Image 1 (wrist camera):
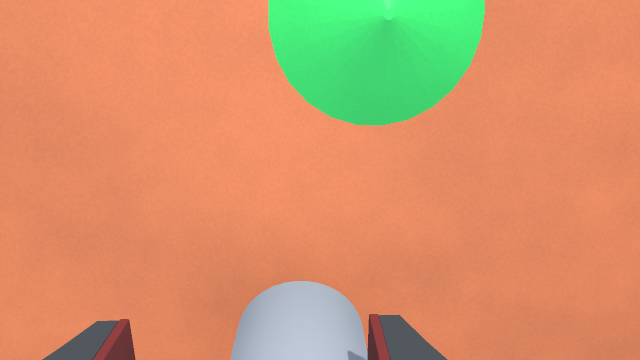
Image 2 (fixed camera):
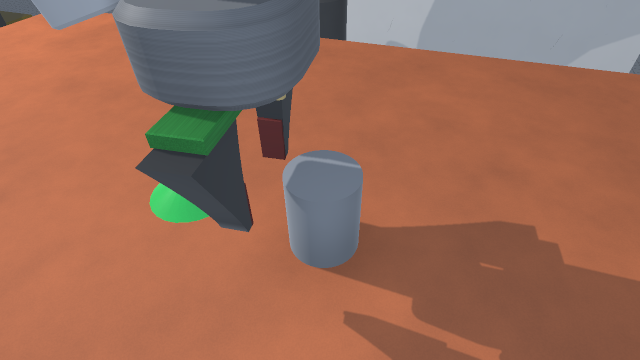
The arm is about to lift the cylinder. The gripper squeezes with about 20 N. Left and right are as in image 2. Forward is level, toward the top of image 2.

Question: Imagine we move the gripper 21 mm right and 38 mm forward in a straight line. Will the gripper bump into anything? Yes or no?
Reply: Yes
